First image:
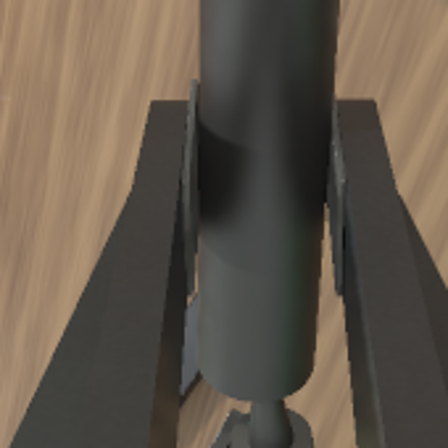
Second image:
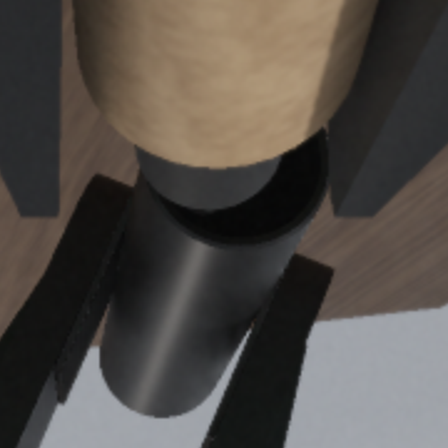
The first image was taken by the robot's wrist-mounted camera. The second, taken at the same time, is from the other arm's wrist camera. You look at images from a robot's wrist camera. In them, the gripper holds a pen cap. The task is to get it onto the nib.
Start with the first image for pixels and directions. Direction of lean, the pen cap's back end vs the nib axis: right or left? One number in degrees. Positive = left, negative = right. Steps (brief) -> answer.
Leading end at (255, 358)
50 mm back along its center line: (269, 6)
If it were straight, that would be at (218, 6)
The difference has a component of 50.3 px right
At about 9.49 px/mm, that's 50.3 / 9.49 = 5.3 mm
Its back end leans asin(5.3 / 50) = 6° that way, so its leading end points left
Final answer: -6
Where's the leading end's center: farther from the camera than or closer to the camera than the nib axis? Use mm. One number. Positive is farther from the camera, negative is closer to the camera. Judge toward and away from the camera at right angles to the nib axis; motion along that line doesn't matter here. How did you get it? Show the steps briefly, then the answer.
The first image: leading end at (255, 358), nib at (266, 388)
The second image: leading end at (238, 158), nib at (203, 193)
Let g be the gap along the axis, d the offset away from the first image's camera, and s the offset to the right in the first image
s ≈ -1.0 mm
In the first image it looks 3.6 mm out along the axis: 0.7 g + 0.72 d = 3.6
In the second image it looks -2.8 mm out along the axis: 0.43 g - 0.84 d - 0.33 s = -2.8
Solving: g = 0.9 mm, d = 4.2 mm
Final answer: 4.2
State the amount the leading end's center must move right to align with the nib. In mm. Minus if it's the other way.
1.0
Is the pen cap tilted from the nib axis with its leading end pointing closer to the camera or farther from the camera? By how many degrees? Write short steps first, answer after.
If it were straight, the pen cap would be seen about 46° from end-on
It's seen about 45° from end-on
Its back end leans 46 - 45 = 1° closer to the camera, so its leading end points farther from the camera
Final answer: 1° farther
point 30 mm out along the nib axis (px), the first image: (246, 189)
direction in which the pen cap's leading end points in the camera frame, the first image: [-0.01, 0.88, 0.47]
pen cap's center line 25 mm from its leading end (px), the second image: (195, 269)
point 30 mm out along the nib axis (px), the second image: (191, 326)
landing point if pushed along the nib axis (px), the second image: (239, 152)
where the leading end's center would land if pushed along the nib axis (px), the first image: (256, 364)
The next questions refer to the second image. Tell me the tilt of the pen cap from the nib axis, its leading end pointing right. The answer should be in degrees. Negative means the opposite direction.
6
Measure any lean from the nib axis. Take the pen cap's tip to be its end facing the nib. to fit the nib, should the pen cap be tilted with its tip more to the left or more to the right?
left
